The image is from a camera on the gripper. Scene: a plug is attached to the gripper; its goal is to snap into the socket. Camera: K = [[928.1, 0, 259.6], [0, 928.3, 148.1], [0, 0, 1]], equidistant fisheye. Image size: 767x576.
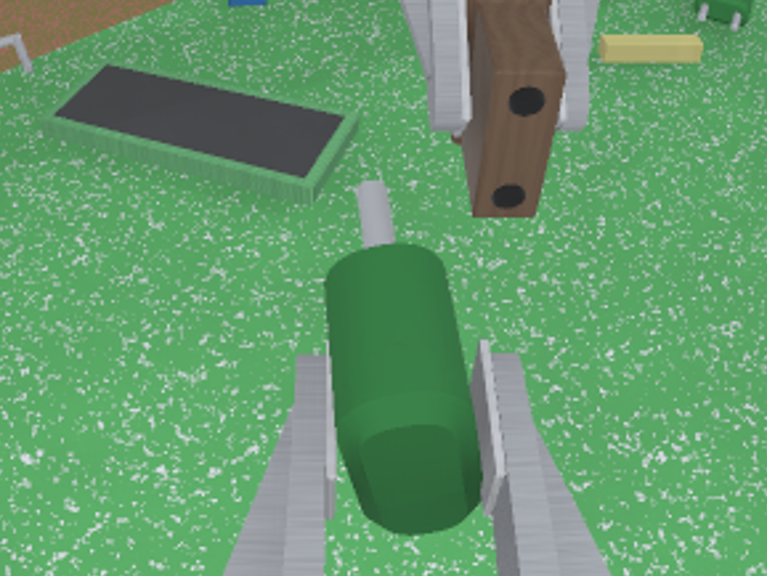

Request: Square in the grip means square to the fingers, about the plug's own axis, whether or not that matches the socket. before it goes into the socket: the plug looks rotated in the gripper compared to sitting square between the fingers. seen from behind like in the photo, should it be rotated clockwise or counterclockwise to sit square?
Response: clockwise
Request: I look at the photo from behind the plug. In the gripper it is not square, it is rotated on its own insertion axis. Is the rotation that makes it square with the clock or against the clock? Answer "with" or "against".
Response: with
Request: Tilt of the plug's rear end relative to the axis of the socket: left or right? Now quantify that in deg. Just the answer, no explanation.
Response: 4 degrees right
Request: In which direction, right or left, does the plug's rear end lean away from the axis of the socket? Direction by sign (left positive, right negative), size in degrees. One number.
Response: -4
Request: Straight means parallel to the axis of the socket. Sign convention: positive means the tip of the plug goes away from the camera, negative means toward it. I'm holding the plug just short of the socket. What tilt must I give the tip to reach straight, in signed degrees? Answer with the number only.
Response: -3
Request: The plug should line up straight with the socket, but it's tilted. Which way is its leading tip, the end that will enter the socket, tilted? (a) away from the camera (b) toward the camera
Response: a
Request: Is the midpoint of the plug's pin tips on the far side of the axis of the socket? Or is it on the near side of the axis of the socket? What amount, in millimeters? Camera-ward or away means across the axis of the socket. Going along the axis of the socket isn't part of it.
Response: 10.1 mm to the far side
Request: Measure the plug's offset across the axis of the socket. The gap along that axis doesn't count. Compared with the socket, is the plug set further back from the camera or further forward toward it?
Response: Further back
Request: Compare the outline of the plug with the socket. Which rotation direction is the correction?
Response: Clockwise
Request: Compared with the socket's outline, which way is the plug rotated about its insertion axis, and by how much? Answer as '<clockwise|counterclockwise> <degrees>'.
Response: counterclockwise 12
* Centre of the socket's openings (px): (517, 151)
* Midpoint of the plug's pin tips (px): (382, 233)
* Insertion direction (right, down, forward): [0.05, -0.68, 0.73]
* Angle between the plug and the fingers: 4 degrees
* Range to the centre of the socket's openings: 13.7 cm
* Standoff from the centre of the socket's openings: 3.3 mm
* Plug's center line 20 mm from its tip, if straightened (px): (387, 341)
